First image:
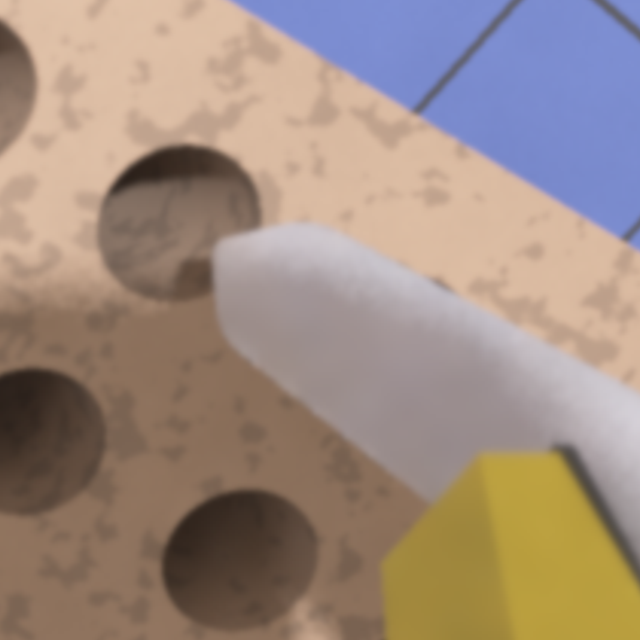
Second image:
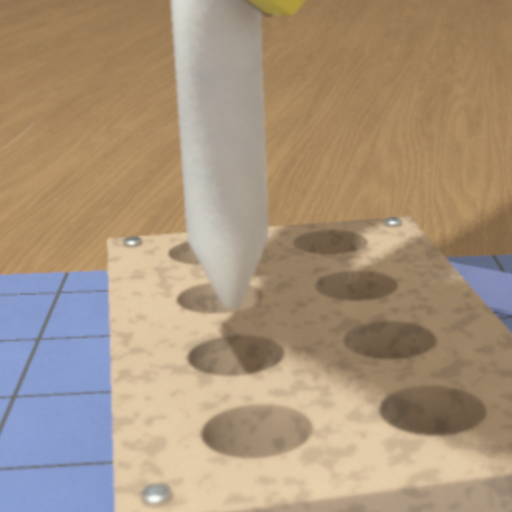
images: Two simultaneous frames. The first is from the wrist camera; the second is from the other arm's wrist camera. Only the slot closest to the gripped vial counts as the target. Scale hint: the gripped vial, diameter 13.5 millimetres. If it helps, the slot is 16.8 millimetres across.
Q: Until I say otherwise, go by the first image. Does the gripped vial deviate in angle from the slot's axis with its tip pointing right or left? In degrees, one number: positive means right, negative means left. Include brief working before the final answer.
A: Tip at (229, 254)
50 mm back along its center line: (601, 497)
If it were straight, that would be at (604, 499)
The difference has a component of 3.4 px left
At about 16.03 px/mm, that's 3.4 / 16.03 = 0.2 mm
Its back end leans asin(0.2 / 50) = 0° that way
=> 0
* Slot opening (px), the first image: (179, 224)
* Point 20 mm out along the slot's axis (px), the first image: (277, 288)
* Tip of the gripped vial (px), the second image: (231, 303)
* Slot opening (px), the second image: (236, 354)
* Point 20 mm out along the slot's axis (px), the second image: (230, 245)
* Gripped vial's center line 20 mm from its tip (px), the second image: (225, 191)
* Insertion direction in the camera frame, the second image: [0.00, 0.93, 0.36]
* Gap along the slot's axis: 9.2 mm
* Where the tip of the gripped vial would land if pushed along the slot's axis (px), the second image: (234, 352)
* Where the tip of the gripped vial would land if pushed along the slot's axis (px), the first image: (187, 226)
